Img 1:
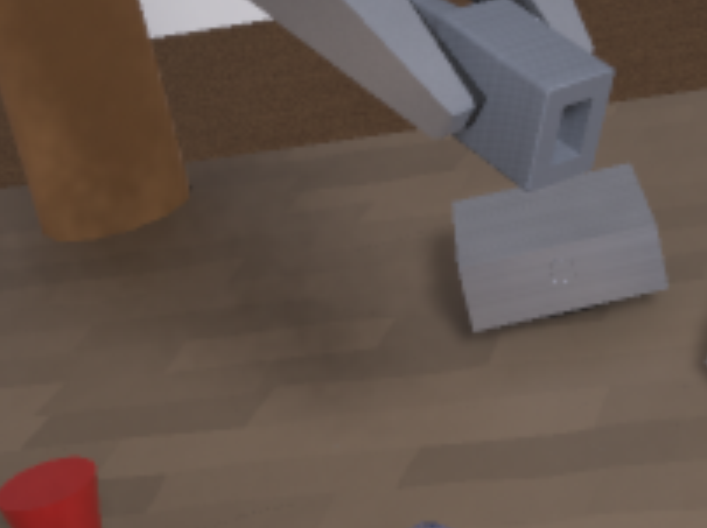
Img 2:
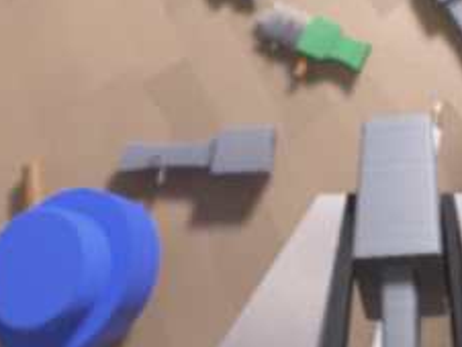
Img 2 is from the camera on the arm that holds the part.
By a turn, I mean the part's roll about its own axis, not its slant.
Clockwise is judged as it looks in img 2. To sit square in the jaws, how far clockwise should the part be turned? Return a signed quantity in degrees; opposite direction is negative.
6
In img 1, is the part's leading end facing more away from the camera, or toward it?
toward
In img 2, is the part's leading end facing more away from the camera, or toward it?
away
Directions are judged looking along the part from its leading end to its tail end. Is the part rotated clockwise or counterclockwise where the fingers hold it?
clockwise
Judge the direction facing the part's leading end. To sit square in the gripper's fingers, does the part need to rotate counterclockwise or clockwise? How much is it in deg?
counterclockwise, 6°
